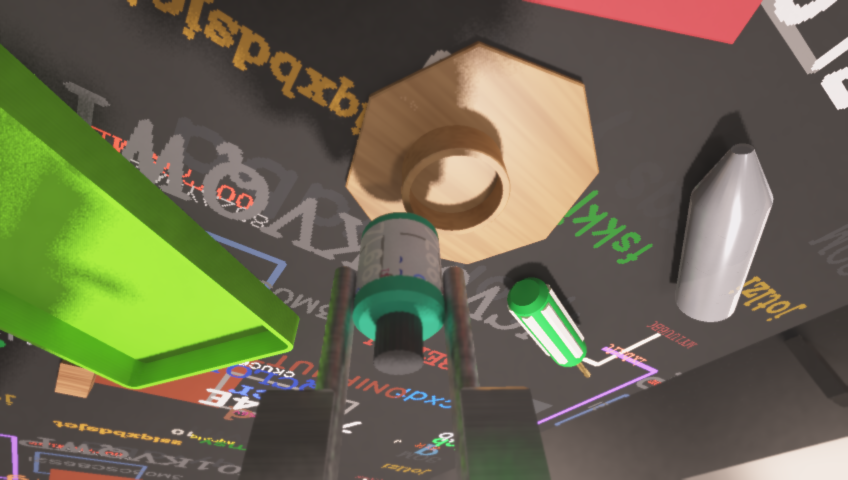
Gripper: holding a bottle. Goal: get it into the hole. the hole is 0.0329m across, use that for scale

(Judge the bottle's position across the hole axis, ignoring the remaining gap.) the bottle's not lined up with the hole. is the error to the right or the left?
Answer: to the left
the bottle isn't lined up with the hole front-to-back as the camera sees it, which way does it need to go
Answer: forward, toward the camera
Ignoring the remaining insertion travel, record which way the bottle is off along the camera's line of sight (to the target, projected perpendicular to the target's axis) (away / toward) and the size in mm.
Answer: Away, 11 mm
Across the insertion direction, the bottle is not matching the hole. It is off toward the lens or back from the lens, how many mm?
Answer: Back from the lens, 11 mm.
